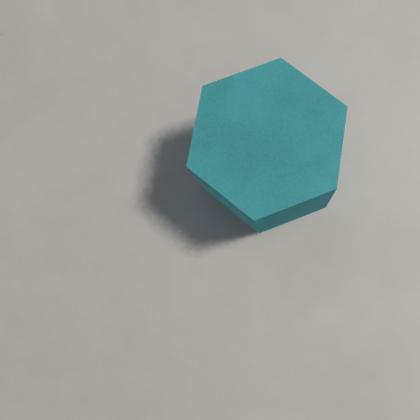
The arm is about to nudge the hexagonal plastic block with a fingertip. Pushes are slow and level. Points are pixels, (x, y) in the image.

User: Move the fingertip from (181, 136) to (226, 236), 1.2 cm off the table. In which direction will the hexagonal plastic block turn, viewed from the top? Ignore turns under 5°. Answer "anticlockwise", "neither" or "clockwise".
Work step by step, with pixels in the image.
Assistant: In the image, it goes mostly down.
The center of mass is at (269, 152). Projected to the push's height, it's at (269, 157).
The push's line passes left of the center of mass.
Pushing down, left of the center of mass, turns it counterclockwise.
Answer: anticlockwise
